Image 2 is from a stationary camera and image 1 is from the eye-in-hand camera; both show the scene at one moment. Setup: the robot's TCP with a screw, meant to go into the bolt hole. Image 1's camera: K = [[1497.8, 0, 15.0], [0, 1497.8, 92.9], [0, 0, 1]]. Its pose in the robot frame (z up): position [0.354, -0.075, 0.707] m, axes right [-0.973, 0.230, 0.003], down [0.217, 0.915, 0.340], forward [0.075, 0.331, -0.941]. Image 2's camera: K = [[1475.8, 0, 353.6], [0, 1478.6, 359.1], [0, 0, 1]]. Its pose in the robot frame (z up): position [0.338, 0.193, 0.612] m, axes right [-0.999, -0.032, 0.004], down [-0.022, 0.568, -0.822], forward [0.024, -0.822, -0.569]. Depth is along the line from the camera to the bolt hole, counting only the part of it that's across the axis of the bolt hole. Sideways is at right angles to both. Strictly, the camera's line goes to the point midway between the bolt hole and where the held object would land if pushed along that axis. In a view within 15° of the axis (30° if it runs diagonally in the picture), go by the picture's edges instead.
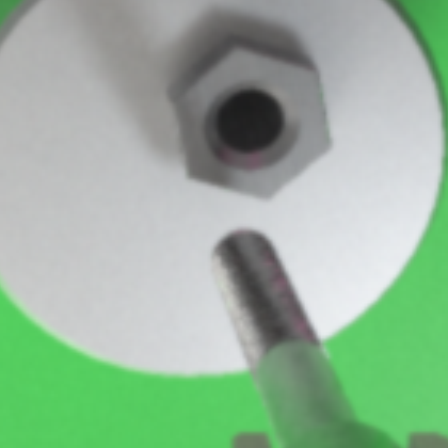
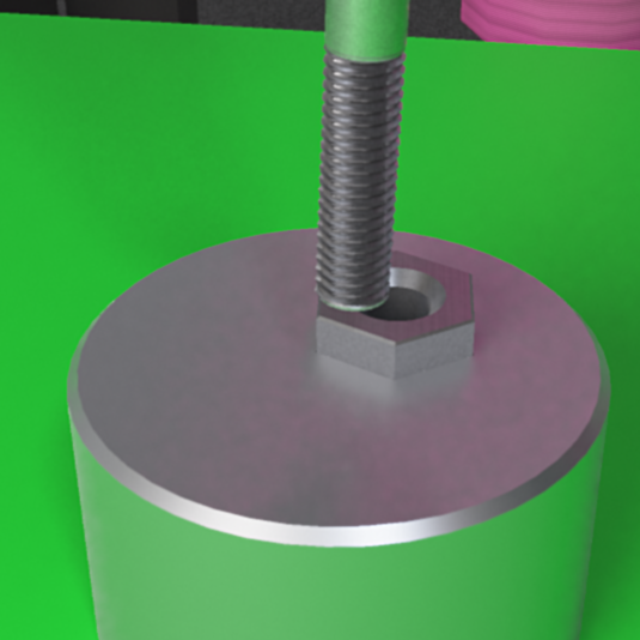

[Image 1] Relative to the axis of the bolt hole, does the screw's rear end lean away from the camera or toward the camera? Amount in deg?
toward, 0.2°

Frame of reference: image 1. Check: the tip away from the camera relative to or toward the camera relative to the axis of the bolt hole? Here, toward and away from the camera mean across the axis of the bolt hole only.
away

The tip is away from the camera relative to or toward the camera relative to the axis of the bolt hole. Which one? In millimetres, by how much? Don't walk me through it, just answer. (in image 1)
away, 15.0 mm

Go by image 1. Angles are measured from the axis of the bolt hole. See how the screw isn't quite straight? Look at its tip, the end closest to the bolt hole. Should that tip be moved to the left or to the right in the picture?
Right

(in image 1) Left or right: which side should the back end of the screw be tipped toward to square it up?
Left
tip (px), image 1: [242, 257]
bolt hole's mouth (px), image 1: [252, 126]
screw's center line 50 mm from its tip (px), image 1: [322, 442]
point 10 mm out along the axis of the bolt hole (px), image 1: [262, 151]
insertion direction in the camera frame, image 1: [0.00, -0.34, 0.94]
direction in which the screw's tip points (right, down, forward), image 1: [-0.04, -0.32, 0.95]
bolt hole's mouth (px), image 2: [395, 293]
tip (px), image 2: [352, 292]
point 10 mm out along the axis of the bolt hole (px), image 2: [397, 233]
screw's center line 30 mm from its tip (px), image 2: [363, 79]
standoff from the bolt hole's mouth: 10.1 mm
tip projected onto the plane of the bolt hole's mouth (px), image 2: [352, 355]
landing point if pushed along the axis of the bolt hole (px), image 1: [233, 228]

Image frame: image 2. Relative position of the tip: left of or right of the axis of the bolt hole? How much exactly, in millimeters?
left, 6.0 mm
